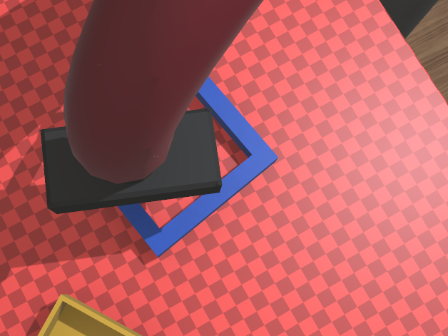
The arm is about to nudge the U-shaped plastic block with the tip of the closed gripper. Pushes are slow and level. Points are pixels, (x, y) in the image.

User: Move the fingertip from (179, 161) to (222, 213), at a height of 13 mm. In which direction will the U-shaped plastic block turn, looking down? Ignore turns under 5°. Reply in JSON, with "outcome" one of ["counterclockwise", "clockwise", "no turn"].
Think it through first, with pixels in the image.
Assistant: In the image, it goes mostly down.
The center of mass is at (191, 175).
The push's line passes through the center of mass.
Pushing down, through the center of mass, slides it with almost no turn.
Answer: {"outcome": "no turn"}
